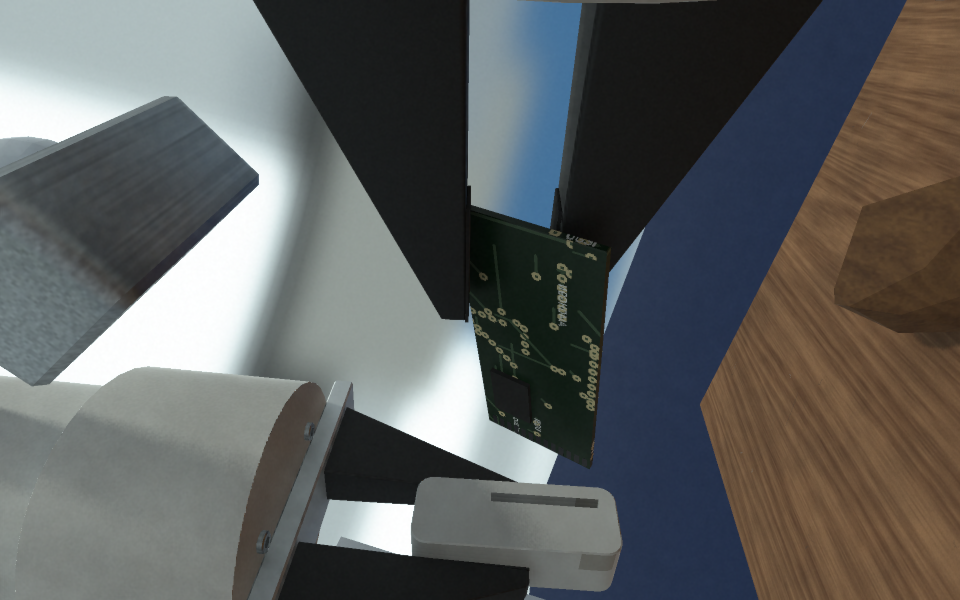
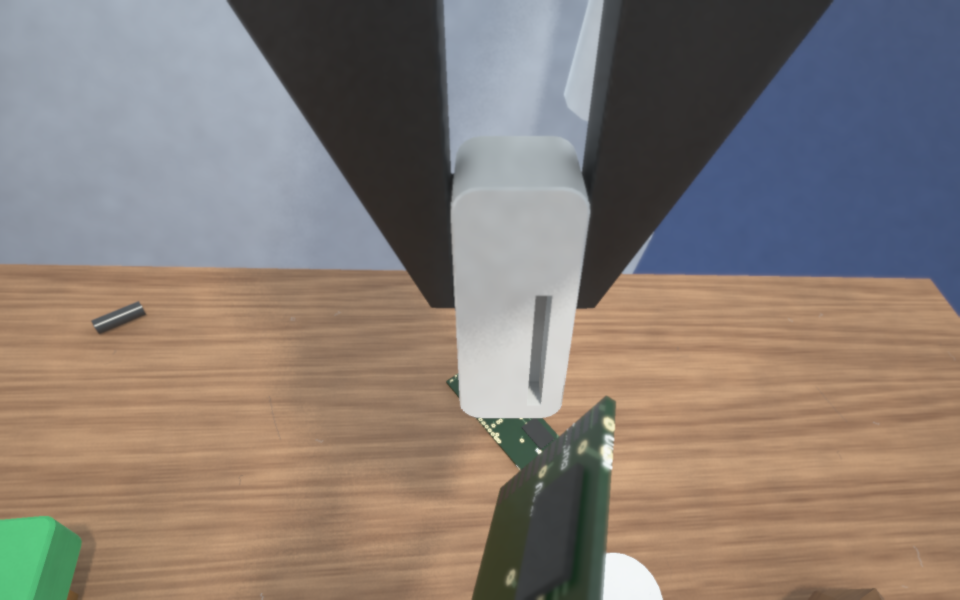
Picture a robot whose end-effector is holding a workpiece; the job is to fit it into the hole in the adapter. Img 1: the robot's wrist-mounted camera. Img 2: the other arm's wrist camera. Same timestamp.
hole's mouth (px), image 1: (545, 500)
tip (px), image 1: (538, 441)
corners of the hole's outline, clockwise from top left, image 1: (491, 492), (598, 499), (600, 508), (490, 501)
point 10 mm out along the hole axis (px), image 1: (548, 474)
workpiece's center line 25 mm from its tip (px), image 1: (535, 381)
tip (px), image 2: (552, 447)
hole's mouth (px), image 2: (538, 355)
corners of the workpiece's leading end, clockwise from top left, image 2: (500, 487), (606, 394), (616, 400), (508, 491)
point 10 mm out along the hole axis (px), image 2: (542, 400)
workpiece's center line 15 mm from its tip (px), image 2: (536, 539)
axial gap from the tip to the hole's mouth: 21.4 mm
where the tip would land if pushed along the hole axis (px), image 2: (541, 341)
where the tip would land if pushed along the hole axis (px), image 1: (531, 498)

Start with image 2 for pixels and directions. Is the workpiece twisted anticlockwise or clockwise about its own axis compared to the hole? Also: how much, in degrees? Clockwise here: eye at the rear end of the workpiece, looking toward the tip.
clockwise, 30 deg

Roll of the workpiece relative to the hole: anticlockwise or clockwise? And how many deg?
clockwise, 30 deg

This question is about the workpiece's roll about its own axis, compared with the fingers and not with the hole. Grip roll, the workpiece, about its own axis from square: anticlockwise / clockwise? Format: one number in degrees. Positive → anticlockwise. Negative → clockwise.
-31

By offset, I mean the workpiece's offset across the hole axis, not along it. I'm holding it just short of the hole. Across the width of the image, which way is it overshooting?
To the right.

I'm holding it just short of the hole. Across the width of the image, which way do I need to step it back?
To the left.

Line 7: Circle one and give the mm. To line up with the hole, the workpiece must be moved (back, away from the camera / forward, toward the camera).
Back, away from the camera, 3.4 mm

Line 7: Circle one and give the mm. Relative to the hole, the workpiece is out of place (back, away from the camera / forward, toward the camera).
Forward, toward the camera, 3.4 mm

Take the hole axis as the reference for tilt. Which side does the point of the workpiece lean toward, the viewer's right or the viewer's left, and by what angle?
The viewer's right, 12°

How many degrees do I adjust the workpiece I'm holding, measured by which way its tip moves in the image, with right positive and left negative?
-12°

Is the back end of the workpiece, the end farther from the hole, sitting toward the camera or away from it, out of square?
Toward the camera

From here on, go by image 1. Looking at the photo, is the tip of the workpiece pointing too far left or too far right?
It's pointing too far right.

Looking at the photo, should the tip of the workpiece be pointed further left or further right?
It should be pointed further left.
